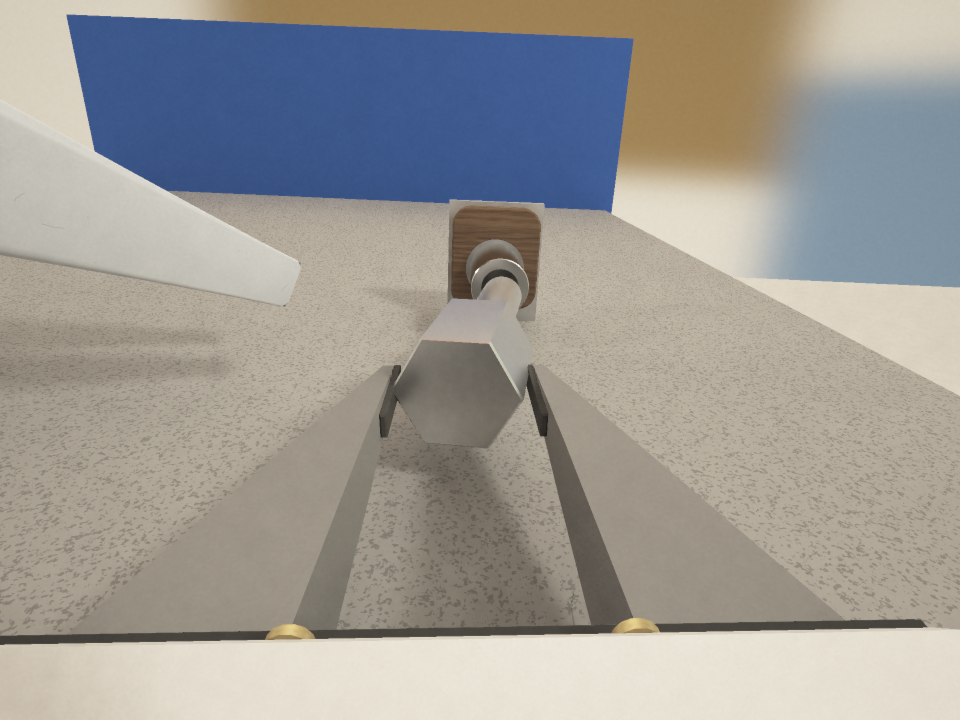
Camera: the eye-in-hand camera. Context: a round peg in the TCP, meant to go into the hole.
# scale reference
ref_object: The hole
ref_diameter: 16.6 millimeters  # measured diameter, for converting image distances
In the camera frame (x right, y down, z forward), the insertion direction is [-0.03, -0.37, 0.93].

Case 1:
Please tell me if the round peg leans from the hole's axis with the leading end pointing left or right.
right
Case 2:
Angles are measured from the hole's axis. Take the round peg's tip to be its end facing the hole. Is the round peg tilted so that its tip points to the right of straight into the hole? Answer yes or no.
yes
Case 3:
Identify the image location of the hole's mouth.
[499, 287]
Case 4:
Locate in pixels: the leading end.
[502, 295]
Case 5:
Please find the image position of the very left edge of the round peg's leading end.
[485, 294]
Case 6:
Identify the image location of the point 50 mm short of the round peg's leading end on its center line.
[484, 332]
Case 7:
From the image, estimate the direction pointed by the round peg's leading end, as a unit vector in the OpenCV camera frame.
[0.15, -0.36, 0.92]
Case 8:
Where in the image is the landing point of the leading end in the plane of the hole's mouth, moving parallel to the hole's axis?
[500, 287]
